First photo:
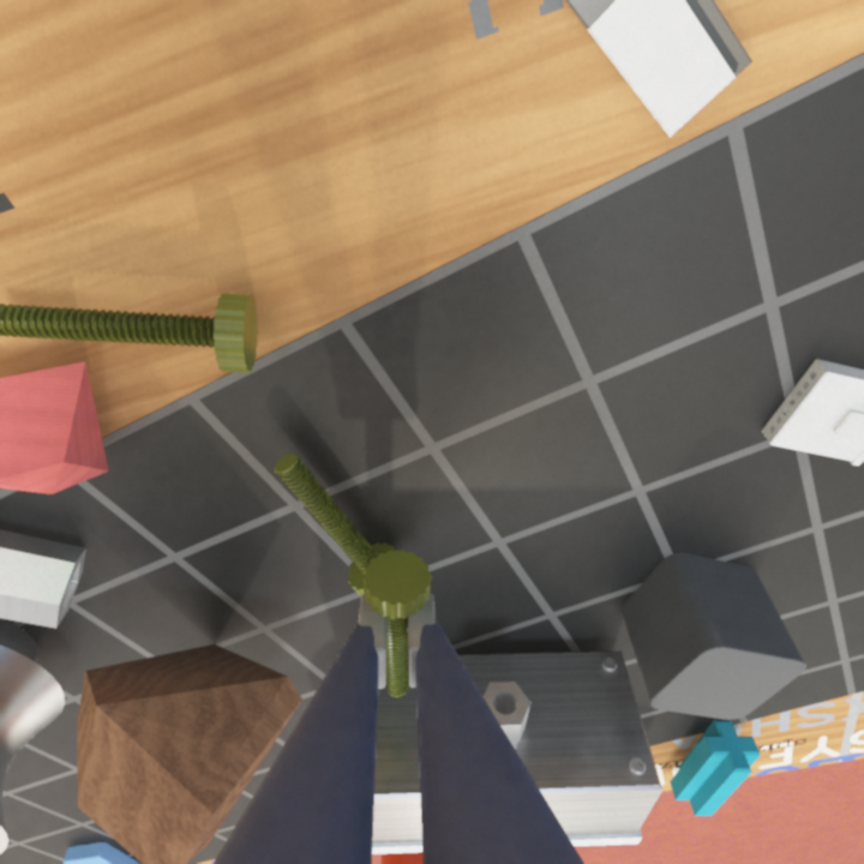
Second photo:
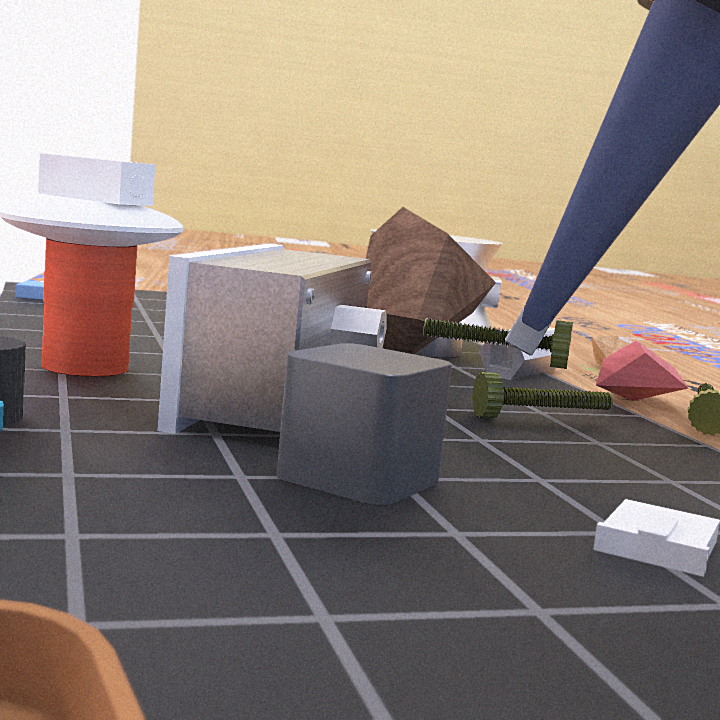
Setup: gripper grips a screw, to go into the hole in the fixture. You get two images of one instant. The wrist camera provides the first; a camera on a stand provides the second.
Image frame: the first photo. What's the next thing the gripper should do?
Move the screw 28.2 mm to the right and 3.4 mm away from the viewer. Then push it straight in.
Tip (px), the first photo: (397,686)
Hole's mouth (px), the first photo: (505,702)
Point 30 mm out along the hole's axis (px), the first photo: (517,638)
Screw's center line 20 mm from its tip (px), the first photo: (397,642)
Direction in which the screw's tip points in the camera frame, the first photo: [-0.03, 0.77, 0.64]
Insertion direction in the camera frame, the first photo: [-0.02, 0.77, 0.64]
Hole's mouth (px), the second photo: (381,331)
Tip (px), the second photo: (424,326)
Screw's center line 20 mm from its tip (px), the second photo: (488,335)
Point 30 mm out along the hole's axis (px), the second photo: (485,345)
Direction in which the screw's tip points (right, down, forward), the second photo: [-0.97, -0.13, 0.21]
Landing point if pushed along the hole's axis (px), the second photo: (399,323)
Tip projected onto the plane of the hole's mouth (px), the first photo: (397,703)

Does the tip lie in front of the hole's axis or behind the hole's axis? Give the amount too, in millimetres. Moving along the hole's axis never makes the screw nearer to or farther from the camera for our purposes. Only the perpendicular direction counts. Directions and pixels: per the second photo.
28.2 mm behind

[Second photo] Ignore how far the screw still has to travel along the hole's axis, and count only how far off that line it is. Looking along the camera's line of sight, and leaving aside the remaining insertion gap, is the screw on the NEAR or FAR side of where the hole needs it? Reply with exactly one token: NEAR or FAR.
FAR
